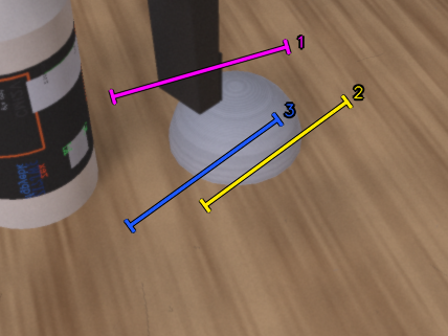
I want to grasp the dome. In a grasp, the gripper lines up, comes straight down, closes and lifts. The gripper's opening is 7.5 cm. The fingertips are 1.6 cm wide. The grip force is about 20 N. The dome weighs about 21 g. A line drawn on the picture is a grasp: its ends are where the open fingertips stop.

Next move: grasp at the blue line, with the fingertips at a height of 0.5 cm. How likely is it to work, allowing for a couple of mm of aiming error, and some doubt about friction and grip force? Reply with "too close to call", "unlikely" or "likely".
unlikely
